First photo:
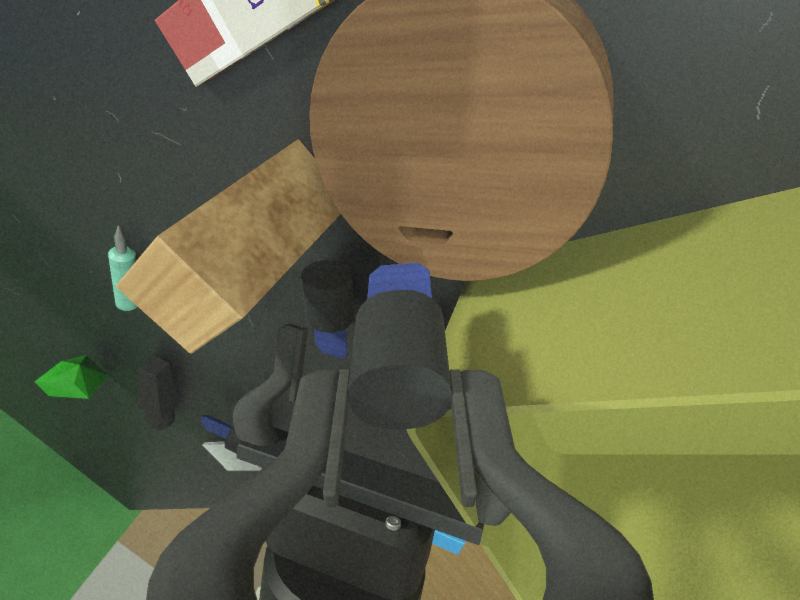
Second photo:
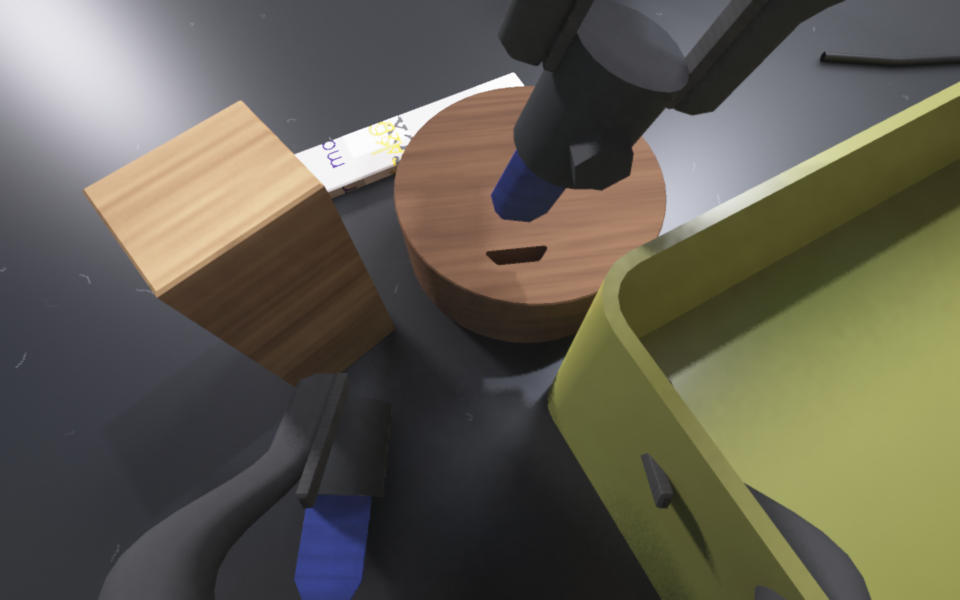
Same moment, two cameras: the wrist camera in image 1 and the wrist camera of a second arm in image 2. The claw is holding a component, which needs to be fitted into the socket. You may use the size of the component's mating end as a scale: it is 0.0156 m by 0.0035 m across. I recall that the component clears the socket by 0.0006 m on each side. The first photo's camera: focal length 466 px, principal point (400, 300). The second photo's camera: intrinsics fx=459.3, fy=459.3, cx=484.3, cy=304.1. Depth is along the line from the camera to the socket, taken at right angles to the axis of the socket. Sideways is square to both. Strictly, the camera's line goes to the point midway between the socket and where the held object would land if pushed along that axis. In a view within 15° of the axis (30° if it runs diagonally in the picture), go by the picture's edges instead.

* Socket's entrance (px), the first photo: (425, 235)
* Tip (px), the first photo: (399, 267)
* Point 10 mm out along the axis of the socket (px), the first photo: (414, 253)
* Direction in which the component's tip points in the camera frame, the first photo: [0.00, -0.62, 0.79]
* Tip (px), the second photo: (515, 216)
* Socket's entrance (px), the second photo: (517, 255)
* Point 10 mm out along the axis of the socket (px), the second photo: (519, 235)
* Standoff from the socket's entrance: 18 mm
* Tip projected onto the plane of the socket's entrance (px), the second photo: (511, 255)
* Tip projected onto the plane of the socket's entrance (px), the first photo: (420, 234)
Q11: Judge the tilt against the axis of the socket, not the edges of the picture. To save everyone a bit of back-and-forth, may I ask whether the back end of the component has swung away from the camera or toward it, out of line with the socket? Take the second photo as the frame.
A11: Away
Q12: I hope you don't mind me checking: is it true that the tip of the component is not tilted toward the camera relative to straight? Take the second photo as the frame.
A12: No
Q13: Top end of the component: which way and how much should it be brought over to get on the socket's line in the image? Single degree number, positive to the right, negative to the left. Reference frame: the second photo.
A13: -19°
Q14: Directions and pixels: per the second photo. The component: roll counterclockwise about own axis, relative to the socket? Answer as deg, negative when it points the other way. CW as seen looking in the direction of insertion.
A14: 0
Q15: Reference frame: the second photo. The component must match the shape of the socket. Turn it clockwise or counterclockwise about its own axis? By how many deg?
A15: 0°
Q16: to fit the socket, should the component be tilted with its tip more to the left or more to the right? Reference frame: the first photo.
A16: right
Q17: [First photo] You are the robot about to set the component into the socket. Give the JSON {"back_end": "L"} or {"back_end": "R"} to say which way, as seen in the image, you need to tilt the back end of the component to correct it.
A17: {"back_end": "L"}
